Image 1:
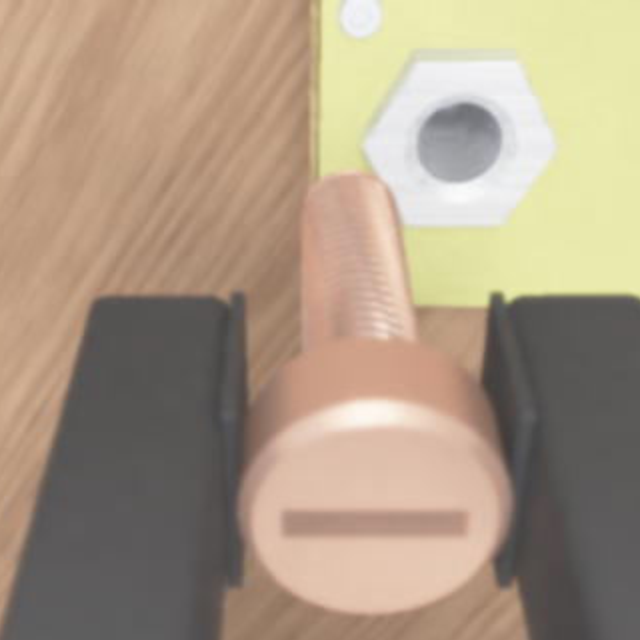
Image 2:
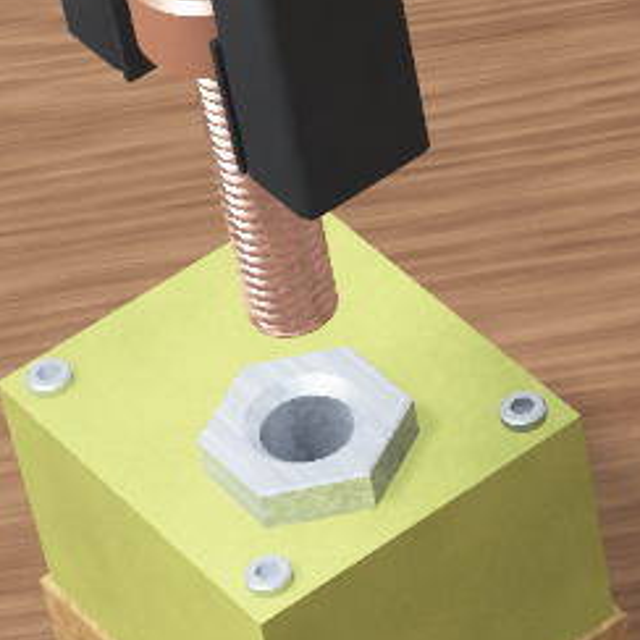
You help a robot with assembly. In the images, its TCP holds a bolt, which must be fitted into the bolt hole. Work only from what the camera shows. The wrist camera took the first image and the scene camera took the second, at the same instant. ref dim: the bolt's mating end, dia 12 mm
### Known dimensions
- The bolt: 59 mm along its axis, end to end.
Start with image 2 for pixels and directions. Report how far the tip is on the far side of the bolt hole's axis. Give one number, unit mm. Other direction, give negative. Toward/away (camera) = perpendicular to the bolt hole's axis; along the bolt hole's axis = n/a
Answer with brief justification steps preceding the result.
Image 2: tip at [293, 308], bolt hole at [304, 418]
Image 1: tip at [350, 212], bolt hole at [460, 149]
Let g be the gap along the axis, d the offset away from image 2's camera, and s the offset to the right in image 2
s ≈ 1.6 mm
In image 2 it looks 13.8 mm out along the axis: 0.72 g + 0.69 d = 13.8
In image 1 it looks -14.5 mm across the axis (right is positive): 0.7 d - 0.72 s = -14.5
Solving: g = 37.4 mm, d = -19.1 mm
Answer: -19.1
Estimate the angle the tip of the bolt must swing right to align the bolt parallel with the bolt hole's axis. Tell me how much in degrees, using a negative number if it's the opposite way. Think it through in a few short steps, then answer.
Tip at [293, 308]
10 mm back along its center line: [280, 250]
If it were straight, that would be at [280, 250]
The difference has a component of 0.3 px right
At about 8.08 px/mm, that's 0.3 / 8.08 = 0.0 mm
Its back end leans asin(0.0 / 10) = 0° that way
Answer: 0
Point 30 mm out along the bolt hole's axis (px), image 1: [484, 239]
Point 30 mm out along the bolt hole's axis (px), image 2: [268, 255]
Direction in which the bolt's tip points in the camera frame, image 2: [0.08, 0.77, 0.64]
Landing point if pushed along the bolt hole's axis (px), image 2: [338, 513]
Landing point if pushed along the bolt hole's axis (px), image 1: [342, 101]
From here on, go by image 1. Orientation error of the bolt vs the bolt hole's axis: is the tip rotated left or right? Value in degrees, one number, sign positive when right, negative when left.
0
